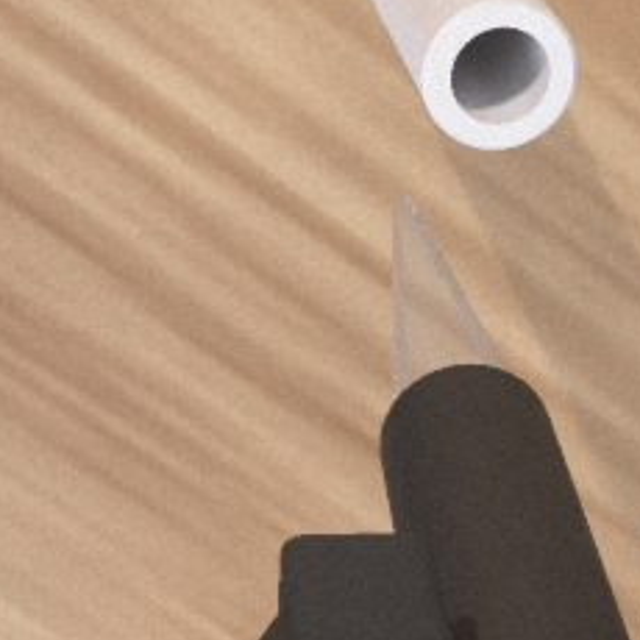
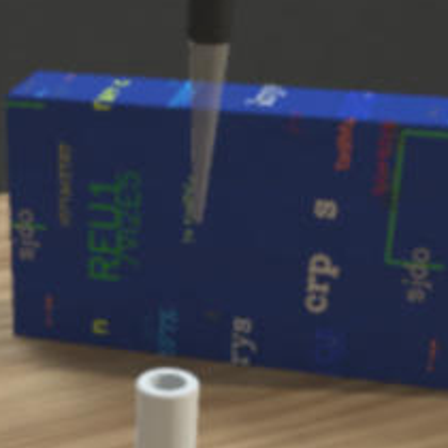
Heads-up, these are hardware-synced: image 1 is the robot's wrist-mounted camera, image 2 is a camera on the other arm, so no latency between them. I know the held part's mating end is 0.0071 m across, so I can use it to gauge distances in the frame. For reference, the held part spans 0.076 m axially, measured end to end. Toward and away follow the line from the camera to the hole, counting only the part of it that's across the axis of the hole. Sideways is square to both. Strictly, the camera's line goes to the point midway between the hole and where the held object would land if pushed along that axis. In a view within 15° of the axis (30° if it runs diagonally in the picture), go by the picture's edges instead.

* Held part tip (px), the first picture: (402, 205)
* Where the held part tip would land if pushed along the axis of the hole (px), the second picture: (190, 358)
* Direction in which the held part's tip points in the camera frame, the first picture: [0.02, -0.41, 0.91]
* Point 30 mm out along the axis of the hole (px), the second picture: (172, 243)
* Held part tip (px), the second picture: (197, 221)
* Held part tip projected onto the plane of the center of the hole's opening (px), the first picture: (348, 76)
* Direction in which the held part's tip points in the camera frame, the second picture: [-0.01, 0.88, 0.47]

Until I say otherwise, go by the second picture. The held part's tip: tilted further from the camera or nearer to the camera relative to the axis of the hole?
Nearer

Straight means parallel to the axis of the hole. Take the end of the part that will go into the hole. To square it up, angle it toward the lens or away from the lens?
Away from the lens
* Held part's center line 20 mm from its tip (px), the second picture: (204, 121)
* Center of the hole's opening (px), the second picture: (167, 382)
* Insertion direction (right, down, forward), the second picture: [0.02, 0.86, 0.51]

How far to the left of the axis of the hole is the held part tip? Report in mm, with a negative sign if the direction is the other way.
-4.6

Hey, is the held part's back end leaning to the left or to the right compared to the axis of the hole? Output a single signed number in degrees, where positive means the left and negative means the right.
-1
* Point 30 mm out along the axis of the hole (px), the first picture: (583, 202)
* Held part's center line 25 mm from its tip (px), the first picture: (442, 356)

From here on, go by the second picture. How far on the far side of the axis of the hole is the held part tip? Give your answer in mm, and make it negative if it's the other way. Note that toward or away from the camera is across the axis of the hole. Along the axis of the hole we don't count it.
11.3

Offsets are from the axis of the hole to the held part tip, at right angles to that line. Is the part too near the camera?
No
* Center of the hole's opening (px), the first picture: (500, 76)
